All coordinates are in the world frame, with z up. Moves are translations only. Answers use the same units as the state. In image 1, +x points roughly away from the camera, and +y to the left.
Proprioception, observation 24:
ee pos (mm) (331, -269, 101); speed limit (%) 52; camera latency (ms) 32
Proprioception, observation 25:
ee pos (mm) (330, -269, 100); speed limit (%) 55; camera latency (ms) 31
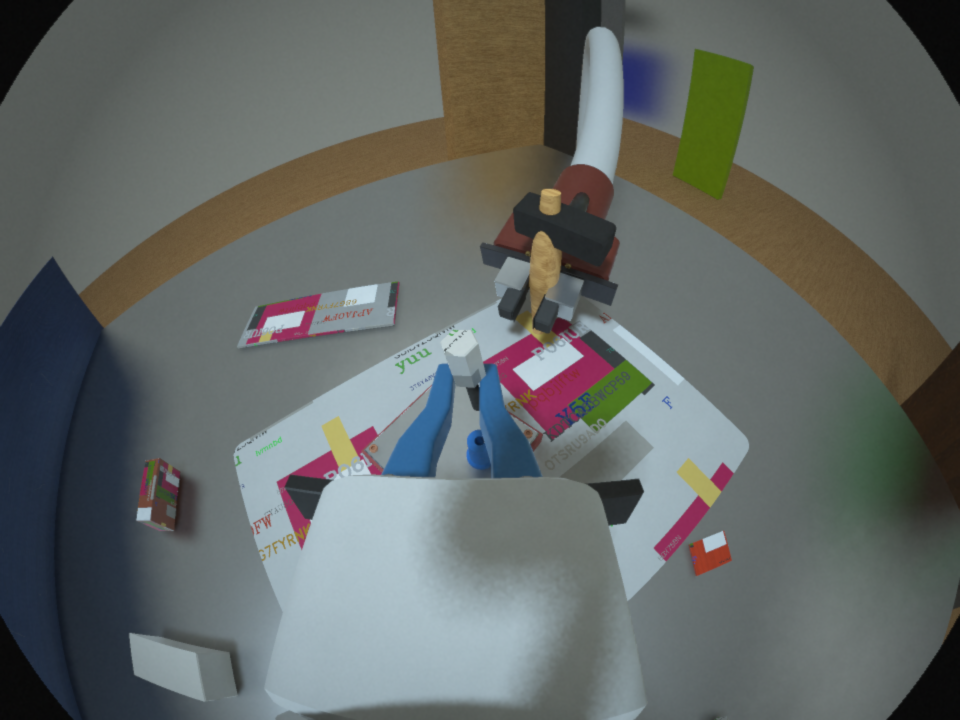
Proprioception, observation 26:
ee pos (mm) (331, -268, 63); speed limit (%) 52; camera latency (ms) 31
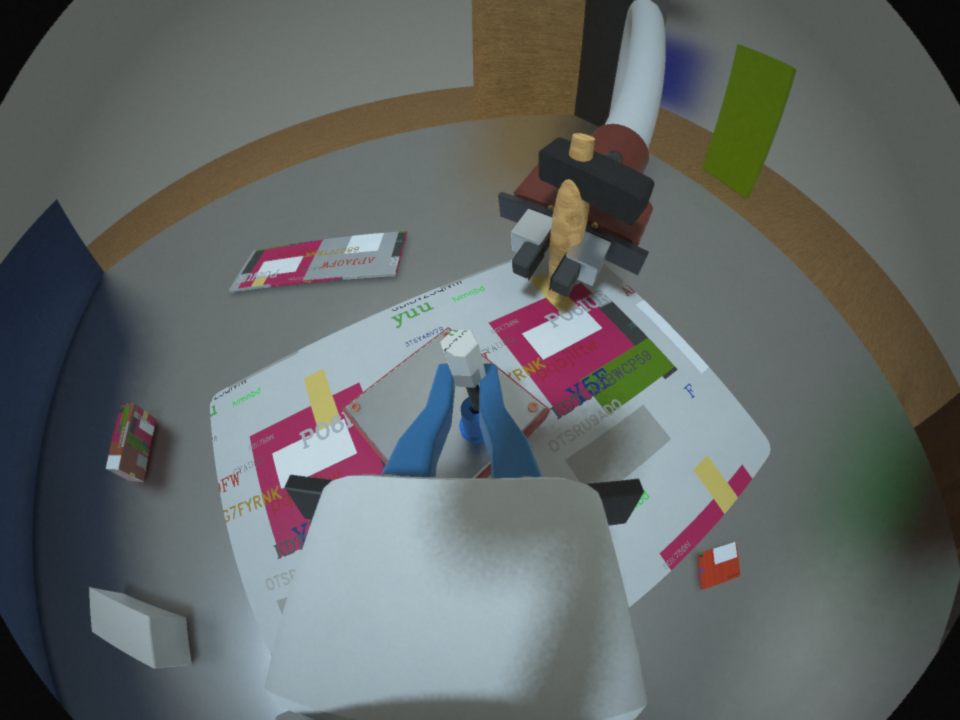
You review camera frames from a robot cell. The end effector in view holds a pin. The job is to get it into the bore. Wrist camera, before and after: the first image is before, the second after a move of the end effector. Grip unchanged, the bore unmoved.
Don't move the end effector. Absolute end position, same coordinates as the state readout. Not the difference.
(331, -268, 63)
